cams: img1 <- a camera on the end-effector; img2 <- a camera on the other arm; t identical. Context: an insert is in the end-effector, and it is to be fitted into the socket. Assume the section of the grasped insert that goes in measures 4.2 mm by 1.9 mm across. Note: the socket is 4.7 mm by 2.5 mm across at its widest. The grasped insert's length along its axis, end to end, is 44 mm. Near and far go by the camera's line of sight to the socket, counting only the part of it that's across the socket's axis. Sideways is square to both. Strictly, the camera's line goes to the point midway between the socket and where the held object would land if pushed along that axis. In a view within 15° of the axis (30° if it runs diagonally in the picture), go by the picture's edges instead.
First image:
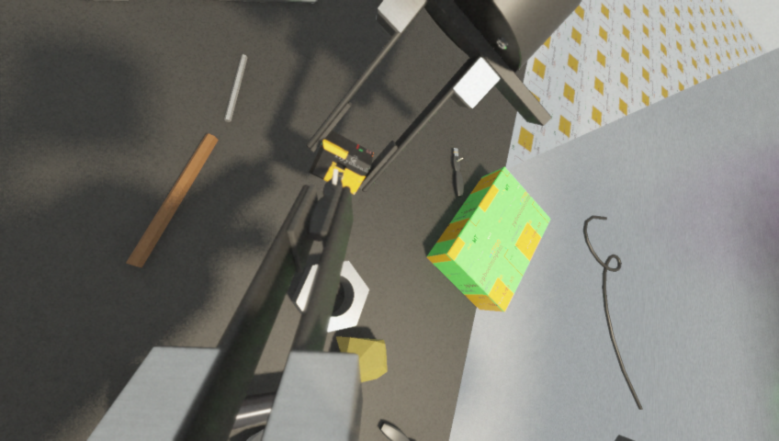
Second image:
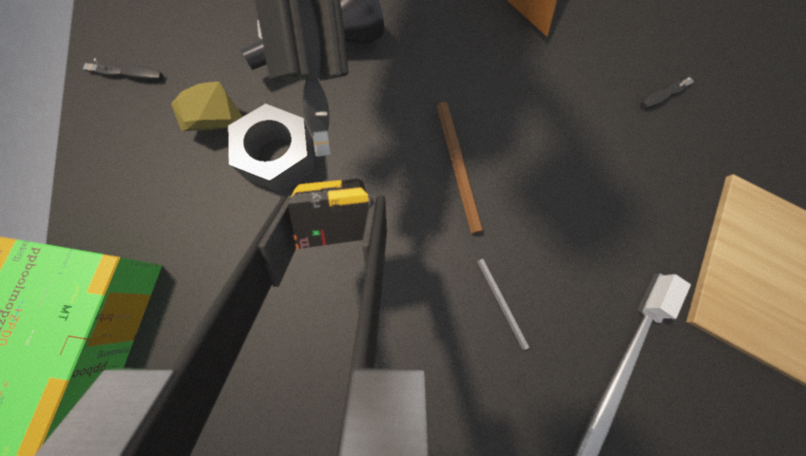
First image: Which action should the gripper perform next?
Twist the insert 18° clockwise, as seen from its back end. Move the insert 2.8 mm further from the camera. Then push it straight in.

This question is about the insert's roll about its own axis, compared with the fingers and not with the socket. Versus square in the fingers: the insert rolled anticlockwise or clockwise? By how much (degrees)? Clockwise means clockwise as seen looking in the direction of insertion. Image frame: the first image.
Unclear from this view: somewhere between 38° clockwise and 7° clockwise. I'd look again from closer, or from another side.

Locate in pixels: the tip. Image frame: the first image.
(339, 173)

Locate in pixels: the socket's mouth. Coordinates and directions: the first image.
(340, 166)

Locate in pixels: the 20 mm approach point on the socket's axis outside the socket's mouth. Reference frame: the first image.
(332, 187)

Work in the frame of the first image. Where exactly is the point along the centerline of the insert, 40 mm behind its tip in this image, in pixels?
(318, 228)

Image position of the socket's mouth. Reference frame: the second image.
(328, 188)

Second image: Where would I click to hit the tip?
(323, 155)

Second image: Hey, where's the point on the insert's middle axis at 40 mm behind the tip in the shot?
(300, 7)

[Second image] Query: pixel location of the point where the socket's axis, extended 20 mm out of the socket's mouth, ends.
(319, 126)

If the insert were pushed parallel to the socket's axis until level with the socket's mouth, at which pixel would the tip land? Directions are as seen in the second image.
(328, 190)

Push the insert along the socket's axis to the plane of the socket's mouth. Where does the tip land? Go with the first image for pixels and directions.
(343, 161)

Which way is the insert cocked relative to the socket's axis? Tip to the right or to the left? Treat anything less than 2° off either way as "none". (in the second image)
none
